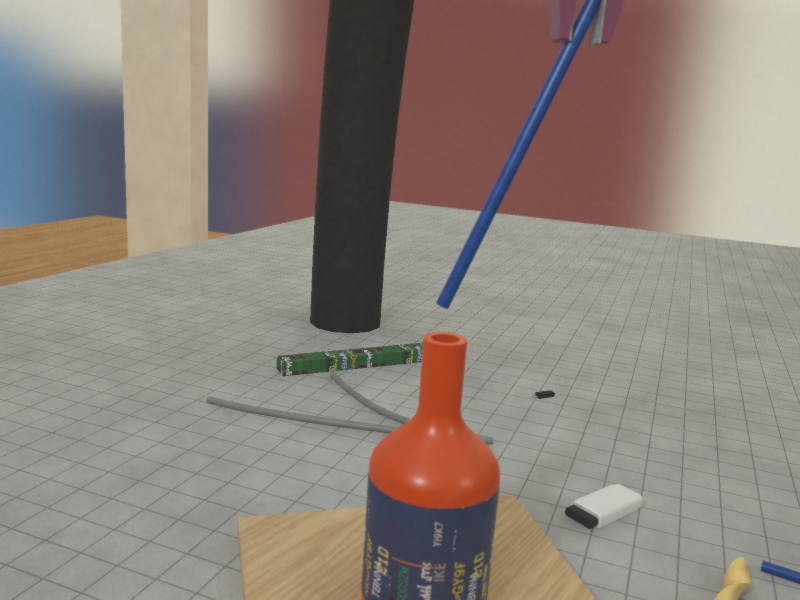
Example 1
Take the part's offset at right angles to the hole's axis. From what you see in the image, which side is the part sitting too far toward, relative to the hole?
The left
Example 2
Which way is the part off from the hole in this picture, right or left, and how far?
Left, 2.5 mm
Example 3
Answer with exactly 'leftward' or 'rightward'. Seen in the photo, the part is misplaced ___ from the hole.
leftward
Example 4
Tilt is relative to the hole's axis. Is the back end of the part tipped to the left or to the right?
right
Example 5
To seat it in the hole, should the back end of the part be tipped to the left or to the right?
left
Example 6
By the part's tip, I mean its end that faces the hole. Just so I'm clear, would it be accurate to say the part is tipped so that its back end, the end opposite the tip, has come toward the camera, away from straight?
No
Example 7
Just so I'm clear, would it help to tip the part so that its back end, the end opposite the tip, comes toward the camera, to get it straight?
Yes
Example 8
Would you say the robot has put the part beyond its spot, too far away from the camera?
Yes
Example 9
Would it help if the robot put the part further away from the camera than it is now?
No
